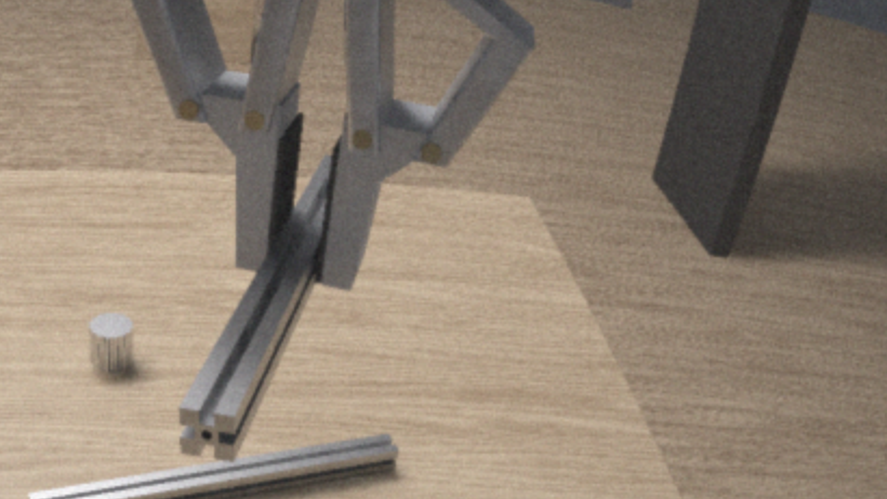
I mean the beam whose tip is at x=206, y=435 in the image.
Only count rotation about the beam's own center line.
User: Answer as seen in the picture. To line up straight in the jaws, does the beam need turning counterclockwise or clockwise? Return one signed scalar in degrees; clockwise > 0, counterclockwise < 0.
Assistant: 4
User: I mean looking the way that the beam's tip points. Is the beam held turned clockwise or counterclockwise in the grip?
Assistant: clockwise
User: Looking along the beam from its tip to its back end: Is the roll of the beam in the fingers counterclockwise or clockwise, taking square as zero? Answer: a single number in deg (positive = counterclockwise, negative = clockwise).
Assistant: 4
